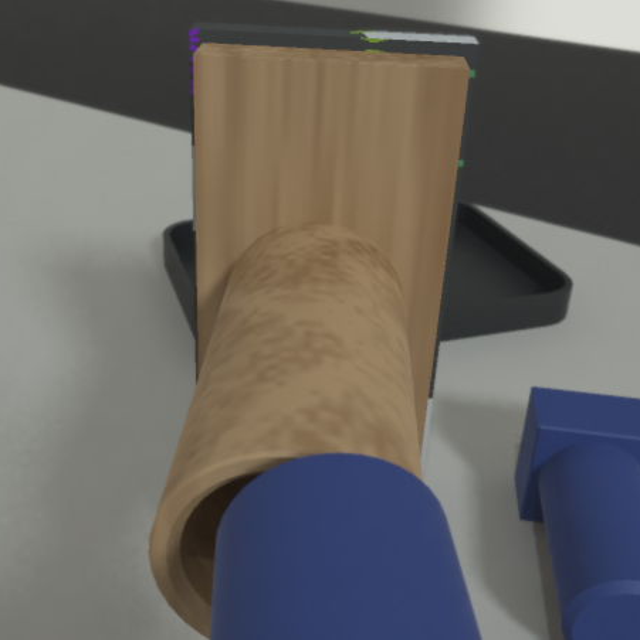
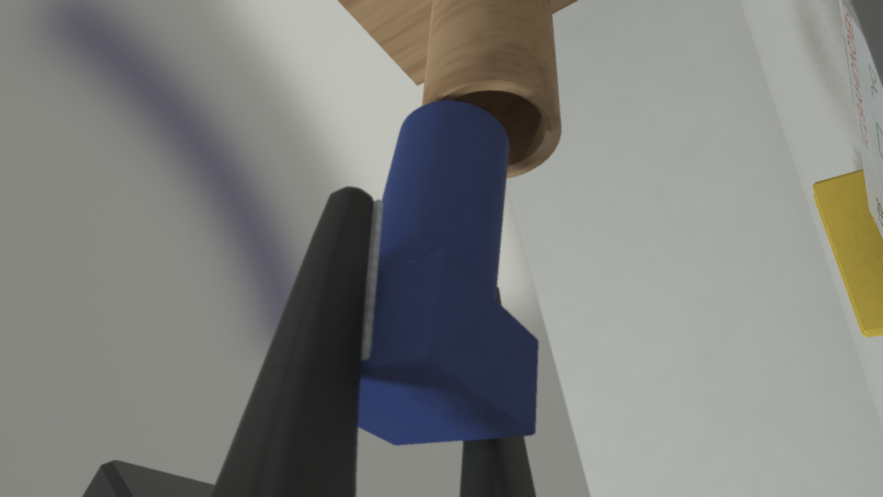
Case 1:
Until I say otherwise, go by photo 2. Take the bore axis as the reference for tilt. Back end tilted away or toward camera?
toward

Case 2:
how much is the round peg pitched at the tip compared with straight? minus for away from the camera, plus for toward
-4.4°

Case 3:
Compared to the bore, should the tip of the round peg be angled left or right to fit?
Left.

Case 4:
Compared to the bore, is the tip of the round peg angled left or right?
Right.

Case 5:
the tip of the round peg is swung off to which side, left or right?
right

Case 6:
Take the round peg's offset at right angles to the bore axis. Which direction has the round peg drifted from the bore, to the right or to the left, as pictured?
It has drifted to the left.

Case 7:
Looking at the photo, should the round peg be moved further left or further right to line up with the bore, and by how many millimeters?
Further right, 7.5 mm

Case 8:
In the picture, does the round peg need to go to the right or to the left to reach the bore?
It needs to go to the right.
